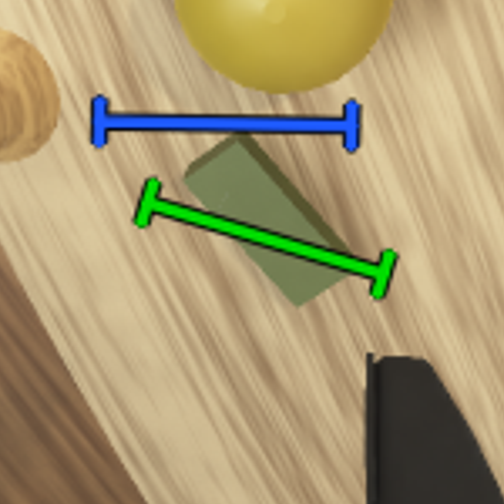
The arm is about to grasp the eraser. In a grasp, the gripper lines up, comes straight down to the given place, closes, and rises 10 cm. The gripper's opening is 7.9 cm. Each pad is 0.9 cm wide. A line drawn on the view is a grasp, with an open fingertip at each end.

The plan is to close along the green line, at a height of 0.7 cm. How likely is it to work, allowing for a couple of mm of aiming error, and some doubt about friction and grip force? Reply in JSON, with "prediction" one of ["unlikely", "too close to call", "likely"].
{"prediction": "likely"}
